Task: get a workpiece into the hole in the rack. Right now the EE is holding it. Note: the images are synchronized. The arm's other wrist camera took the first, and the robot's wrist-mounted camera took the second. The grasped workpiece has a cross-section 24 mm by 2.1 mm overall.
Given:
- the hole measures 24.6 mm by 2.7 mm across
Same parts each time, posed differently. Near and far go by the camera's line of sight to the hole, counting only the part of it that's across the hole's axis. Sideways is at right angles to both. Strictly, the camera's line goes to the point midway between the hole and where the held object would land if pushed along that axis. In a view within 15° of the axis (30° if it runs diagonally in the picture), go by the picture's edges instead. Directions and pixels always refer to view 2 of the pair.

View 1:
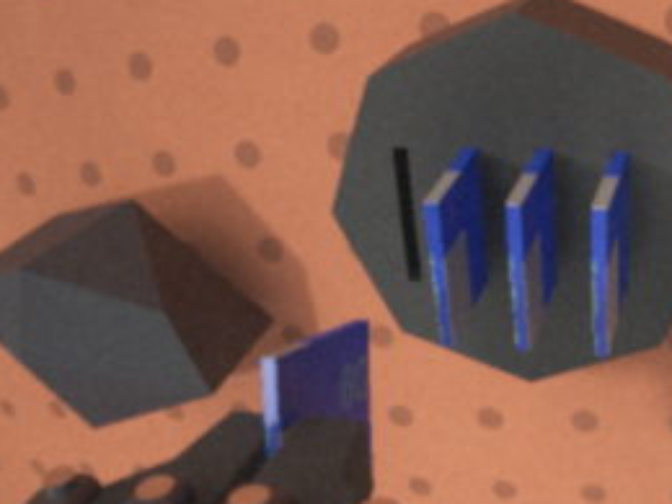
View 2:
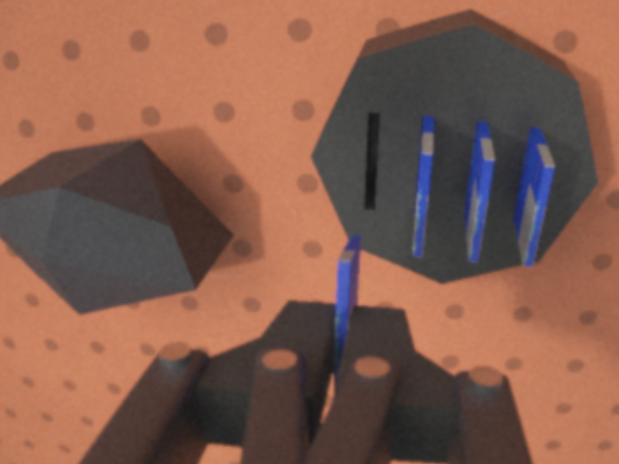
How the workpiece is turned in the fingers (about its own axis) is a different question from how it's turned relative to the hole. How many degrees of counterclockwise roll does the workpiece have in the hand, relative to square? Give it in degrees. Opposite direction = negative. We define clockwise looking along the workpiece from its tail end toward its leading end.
0.6
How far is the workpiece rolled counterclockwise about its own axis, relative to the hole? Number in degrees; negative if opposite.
0.0
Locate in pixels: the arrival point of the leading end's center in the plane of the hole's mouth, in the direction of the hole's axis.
x=364, y=229
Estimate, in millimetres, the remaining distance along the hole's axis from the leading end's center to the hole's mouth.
25 mm

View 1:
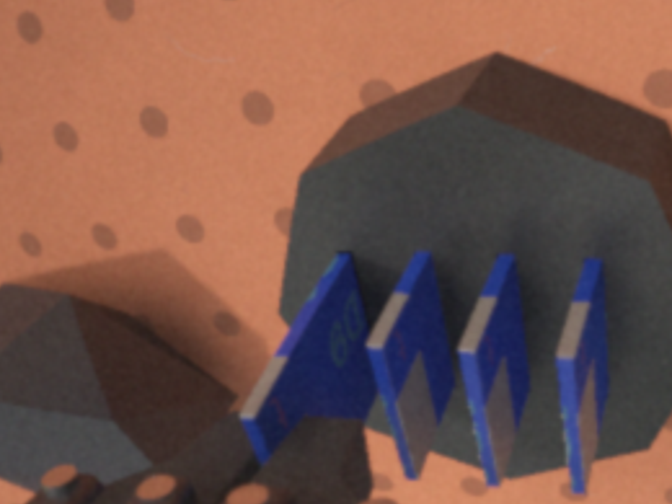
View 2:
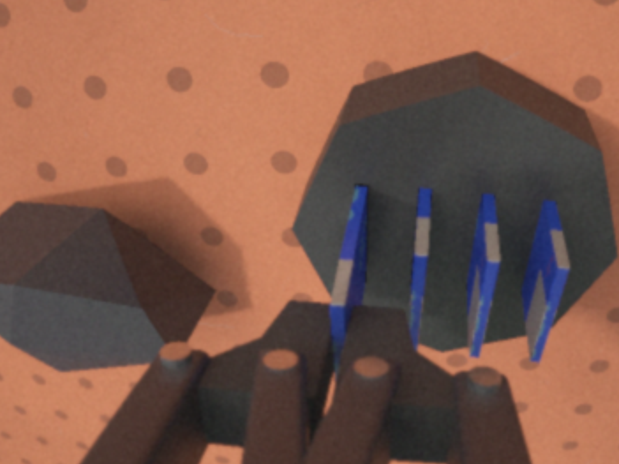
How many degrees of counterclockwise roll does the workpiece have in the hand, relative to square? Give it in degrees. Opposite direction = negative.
0.2
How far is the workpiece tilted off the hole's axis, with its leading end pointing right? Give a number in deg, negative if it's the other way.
0.1
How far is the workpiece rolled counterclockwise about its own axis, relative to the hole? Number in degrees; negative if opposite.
0.0
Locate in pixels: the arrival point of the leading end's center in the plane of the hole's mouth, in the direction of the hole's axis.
x=361, y=236
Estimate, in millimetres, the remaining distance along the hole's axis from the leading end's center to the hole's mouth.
0 mm

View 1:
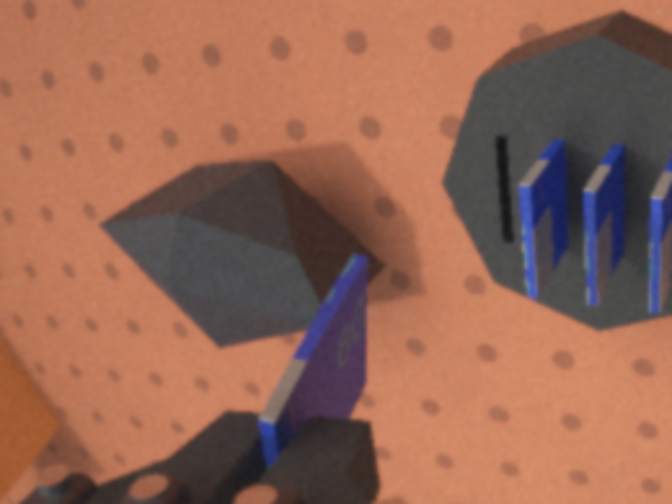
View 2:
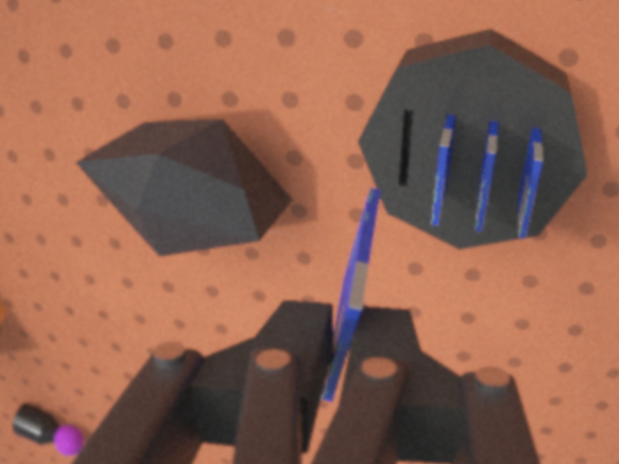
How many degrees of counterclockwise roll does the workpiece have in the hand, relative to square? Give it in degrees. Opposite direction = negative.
-12.4
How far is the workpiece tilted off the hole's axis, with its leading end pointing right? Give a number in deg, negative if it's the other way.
-6.1
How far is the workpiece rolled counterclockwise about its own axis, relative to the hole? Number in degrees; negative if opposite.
-12.5
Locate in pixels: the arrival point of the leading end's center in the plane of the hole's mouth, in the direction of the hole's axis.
x=406, y=119
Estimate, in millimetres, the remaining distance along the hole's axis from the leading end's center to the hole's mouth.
59 mm

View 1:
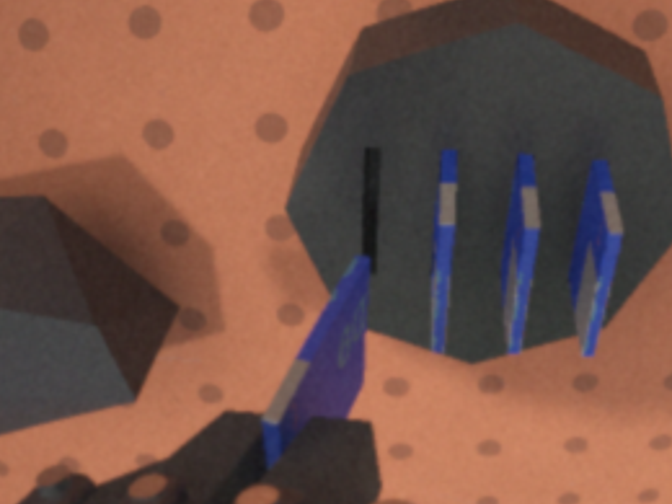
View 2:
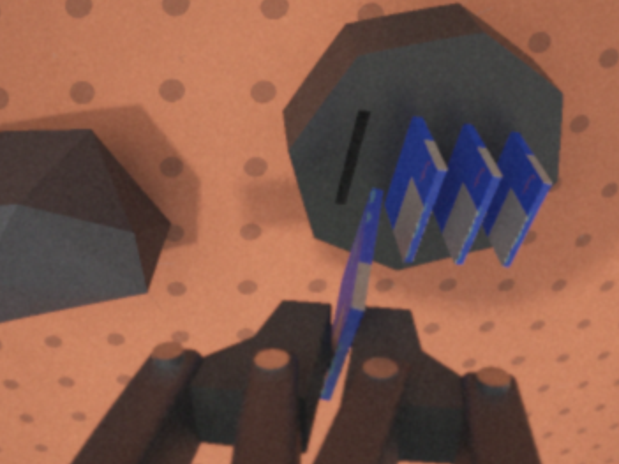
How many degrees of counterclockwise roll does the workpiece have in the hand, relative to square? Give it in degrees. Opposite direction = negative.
-14.3
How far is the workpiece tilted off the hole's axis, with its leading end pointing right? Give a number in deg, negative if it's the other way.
15.2
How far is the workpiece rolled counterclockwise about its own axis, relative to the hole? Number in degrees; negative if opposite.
-2.5
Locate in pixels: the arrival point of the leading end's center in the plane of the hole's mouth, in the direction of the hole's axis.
x=346, y=179
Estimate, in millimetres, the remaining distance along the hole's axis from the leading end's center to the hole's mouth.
19 mm

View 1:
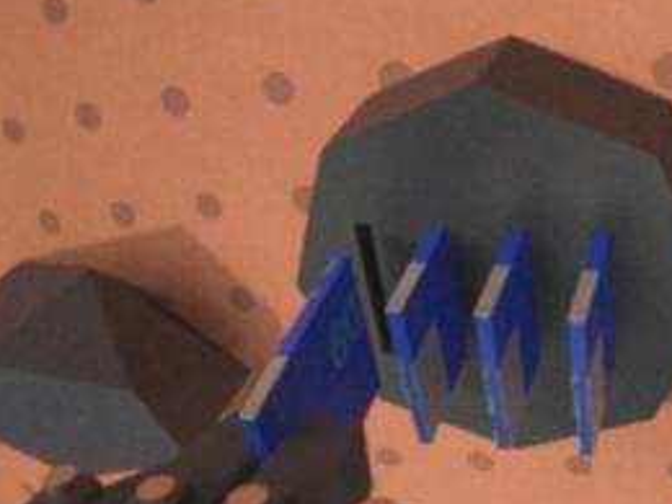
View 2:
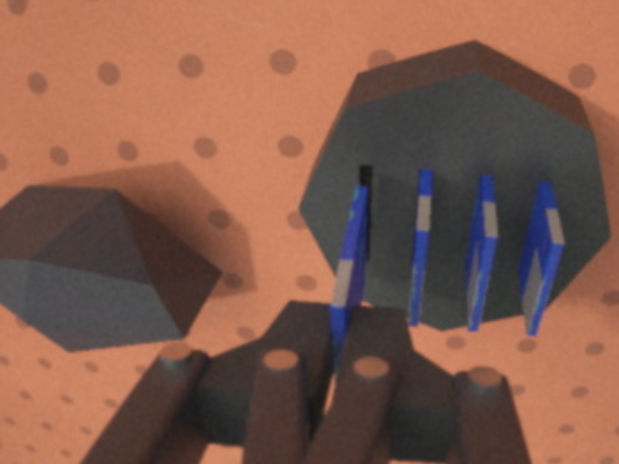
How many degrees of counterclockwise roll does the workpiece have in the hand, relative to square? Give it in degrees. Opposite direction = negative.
0.0
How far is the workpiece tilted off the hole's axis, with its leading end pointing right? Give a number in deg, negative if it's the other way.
0.0
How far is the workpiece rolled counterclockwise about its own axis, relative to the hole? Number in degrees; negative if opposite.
0.0
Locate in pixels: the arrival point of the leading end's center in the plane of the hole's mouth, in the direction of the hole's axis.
x=364, y=215
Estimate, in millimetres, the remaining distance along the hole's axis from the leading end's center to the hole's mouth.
7 mm
